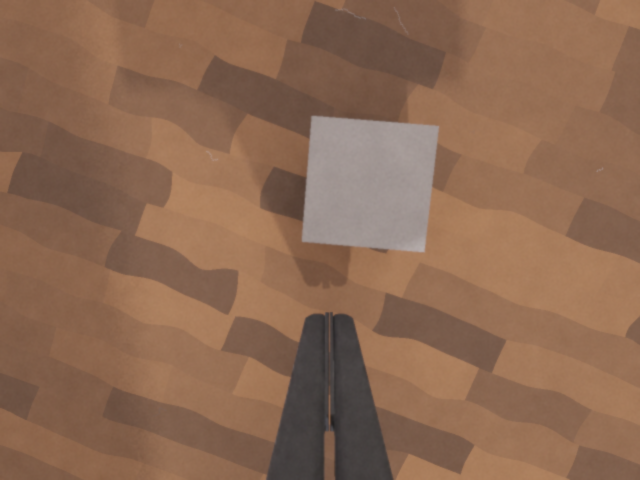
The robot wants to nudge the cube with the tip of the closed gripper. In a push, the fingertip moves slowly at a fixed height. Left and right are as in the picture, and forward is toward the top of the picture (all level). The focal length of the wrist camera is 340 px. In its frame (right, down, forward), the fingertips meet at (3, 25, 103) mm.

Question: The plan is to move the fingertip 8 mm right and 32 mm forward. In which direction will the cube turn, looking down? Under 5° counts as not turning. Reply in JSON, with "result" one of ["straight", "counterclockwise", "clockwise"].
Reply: {"result": "straight"}

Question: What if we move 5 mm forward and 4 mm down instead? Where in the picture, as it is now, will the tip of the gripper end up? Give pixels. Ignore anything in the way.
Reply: (329, 301)
